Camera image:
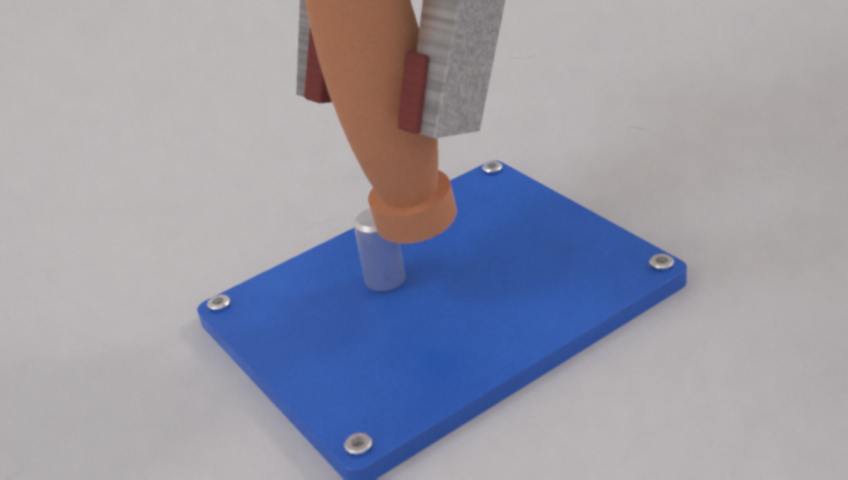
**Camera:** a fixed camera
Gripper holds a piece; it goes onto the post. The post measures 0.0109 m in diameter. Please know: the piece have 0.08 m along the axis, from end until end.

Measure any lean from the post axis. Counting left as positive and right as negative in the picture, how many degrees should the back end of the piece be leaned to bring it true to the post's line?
-5°
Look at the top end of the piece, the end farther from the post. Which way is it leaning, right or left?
Left
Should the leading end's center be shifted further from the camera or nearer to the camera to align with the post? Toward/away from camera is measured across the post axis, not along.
further
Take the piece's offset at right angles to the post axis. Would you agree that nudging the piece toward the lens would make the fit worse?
Yes
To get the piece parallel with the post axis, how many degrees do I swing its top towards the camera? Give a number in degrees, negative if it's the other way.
-1
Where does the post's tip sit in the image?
(373, 217)
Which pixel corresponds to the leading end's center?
(416, 218)
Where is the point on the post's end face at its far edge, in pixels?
(372, 207)
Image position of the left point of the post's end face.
(356, 219)
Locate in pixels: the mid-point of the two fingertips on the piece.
(385, 112)
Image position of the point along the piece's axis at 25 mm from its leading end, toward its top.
(392, 132)
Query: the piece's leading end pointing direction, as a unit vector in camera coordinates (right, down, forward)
[0.21, 0.79, 0.57]
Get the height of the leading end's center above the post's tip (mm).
3
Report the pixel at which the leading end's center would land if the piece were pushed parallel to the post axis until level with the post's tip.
(417, 227)
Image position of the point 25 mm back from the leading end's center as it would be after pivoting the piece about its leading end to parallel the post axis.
(402, 129)
